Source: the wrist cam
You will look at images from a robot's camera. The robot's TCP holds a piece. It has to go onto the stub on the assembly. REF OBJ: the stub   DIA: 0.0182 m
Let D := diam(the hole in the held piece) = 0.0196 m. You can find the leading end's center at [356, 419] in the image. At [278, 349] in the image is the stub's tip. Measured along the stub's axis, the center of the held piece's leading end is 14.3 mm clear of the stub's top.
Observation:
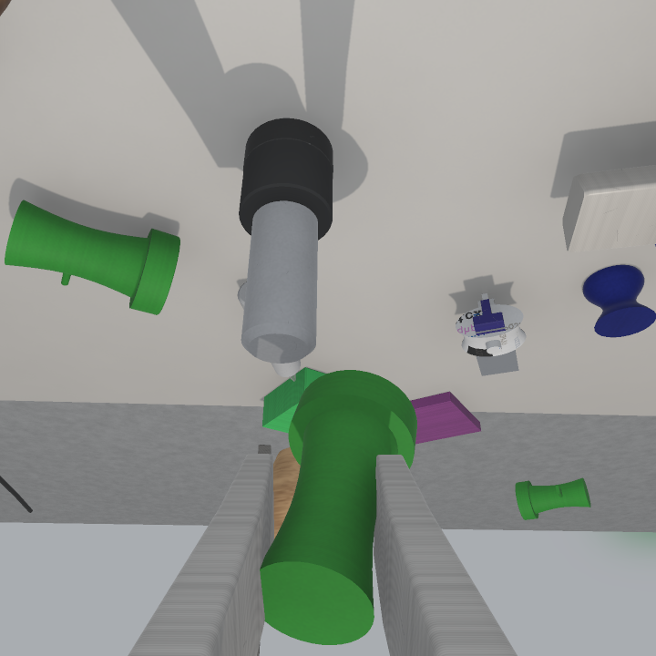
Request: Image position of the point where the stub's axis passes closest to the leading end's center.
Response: [275, 404]
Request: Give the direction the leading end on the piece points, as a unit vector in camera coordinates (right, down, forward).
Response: [0.20, -0.50, 0.85]
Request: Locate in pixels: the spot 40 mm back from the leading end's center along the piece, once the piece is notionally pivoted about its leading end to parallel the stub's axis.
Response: [361, 603]
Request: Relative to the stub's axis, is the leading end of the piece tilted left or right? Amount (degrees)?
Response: right, 12°
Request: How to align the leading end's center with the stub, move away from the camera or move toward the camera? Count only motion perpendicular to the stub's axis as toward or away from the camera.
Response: toward
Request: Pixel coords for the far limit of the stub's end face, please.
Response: [280, 363]
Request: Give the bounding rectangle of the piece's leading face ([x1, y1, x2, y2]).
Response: [298, 369, 417, 464]
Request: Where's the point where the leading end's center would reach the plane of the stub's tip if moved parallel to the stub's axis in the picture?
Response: [355, 366]
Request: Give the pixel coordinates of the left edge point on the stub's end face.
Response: [248, 348]
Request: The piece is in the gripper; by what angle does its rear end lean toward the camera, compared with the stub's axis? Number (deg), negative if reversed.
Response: 28
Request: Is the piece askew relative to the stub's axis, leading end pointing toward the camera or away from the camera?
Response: away
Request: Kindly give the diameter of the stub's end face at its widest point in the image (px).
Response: 60 px
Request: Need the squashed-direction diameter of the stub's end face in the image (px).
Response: 29 px
